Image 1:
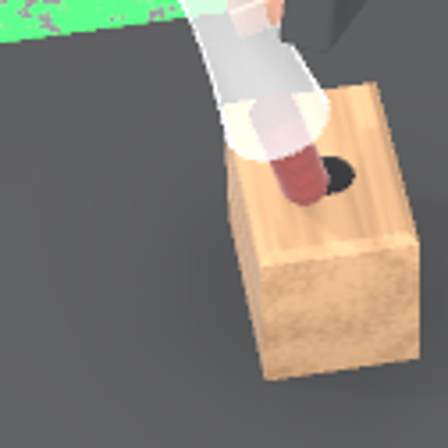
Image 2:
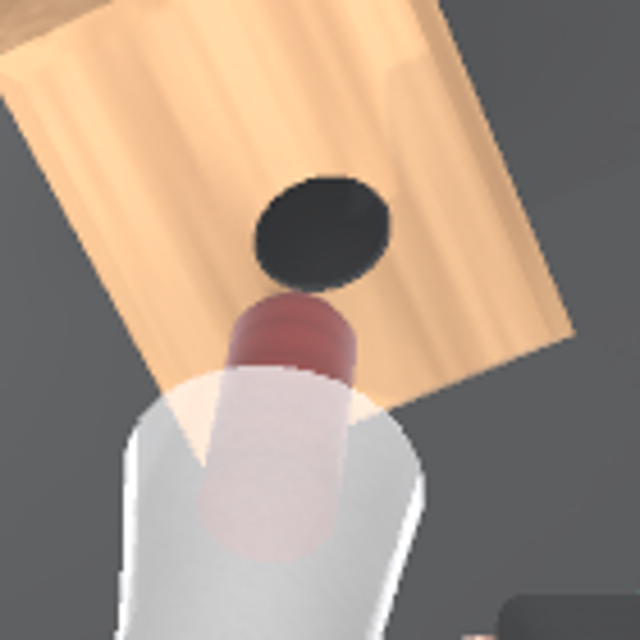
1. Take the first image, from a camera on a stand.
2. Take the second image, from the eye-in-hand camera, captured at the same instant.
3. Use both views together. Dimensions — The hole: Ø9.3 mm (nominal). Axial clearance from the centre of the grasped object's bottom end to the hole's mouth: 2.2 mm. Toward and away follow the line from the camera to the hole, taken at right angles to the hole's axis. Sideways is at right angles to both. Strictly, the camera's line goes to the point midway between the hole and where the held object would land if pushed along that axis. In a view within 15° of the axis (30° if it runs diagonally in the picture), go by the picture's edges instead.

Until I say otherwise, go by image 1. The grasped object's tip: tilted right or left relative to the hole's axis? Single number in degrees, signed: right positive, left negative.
+16

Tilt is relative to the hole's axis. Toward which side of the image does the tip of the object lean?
Right

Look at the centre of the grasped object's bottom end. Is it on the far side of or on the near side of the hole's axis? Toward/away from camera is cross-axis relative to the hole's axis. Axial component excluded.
Near side

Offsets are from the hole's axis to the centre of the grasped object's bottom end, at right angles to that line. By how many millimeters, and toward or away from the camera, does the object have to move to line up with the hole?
6.1 mm away from the camera.

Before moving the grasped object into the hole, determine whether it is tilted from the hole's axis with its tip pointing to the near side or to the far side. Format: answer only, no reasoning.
Near side

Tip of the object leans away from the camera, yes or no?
No

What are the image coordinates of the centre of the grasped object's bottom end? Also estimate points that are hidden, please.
(308,191)

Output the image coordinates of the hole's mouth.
(328,175)

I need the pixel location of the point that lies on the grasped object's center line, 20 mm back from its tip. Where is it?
(275,115)

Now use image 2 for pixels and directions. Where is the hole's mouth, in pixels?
(322,234)

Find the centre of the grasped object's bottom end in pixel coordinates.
(295,330)

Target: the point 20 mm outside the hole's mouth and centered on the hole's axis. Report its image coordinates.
(387,387)

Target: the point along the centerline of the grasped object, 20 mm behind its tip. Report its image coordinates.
(268,496)

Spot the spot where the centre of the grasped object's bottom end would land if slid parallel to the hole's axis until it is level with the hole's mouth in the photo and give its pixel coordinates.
(289,315)

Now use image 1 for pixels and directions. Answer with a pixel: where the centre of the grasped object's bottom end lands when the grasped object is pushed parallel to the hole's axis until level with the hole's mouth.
(308,199)
